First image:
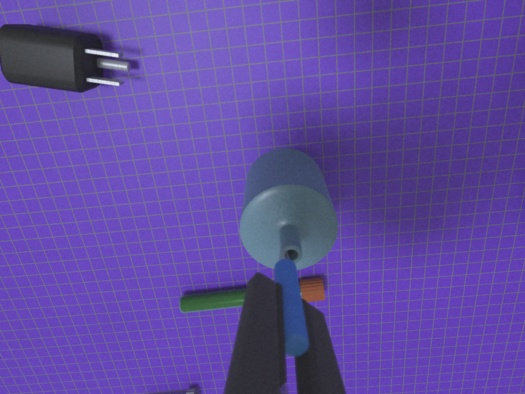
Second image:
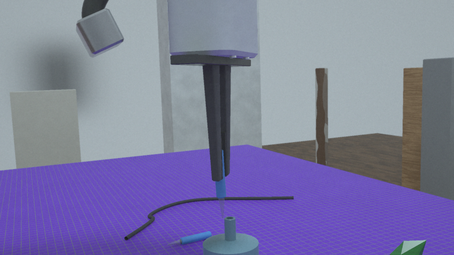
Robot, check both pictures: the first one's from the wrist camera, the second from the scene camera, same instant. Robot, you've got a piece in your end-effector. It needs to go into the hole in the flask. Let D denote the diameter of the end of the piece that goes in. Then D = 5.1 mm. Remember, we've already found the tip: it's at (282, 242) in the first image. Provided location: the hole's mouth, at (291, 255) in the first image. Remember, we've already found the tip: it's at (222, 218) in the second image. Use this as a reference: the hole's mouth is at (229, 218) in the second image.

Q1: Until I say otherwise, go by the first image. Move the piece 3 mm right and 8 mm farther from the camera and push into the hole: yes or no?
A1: Yes. It's already straight, so go ahead.
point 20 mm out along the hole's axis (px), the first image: (294, 286)
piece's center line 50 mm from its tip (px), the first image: (293, 334)
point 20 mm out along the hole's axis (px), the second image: (229, 193)
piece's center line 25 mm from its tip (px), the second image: (220, 187)
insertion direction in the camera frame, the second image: [0.03, 0.99, 0.12]
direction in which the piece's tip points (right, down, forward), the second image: [0.07, 0.99, 0.10]
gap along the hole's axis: 2 mm
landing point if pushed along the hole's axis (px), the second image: (222, 220)
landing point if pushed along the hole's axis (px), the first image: (282, 240)
